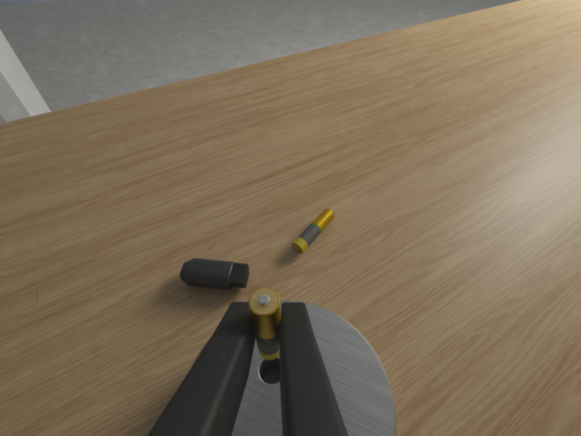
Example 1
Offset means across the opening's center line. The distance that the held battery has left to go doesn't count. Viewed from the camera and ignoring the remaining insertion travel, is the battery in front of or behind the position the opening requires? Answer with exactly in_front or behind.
behind
